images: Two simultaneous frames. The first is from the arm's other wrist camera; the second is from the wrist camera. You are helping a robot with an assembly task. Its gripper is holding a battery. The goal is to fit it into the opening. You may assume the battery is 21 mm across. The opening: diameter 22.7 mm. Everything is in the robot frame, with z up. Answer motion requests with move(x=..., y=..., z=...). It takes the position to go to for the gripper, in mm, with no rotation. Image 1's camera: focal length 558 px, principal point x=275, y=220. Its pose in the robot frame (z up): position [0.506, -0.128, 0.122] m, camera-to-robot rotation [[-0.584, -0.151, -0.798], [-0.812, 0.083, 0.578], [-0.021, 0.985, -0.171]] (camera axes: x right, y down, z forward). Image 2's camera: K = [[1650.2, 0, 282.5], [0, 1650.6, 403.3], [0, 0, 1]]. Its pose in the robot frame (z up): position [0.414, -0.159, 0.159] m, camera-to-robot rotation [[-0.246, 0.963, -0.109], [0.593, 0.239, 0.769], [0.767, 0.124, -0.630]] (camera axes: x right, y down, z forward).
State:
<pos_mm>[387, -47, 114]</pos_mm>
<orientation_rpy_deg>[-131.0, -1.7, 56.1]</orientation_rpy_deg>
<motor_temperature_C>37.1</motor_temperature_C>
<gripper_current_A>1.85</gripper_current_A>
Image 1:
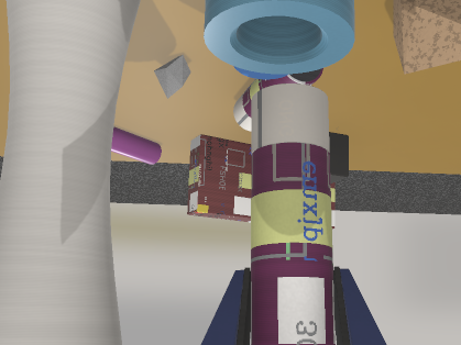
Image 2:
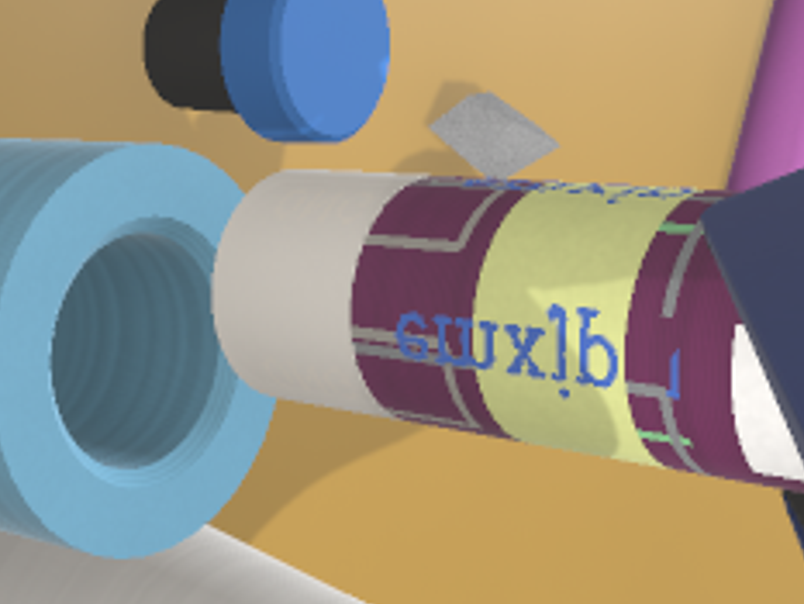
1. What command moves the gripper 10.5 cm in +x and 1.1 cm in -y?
move(x=492, y=-58, z=114)
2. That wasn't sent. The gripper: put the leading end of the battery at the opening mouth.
move(x=396, y=-49, z=101)
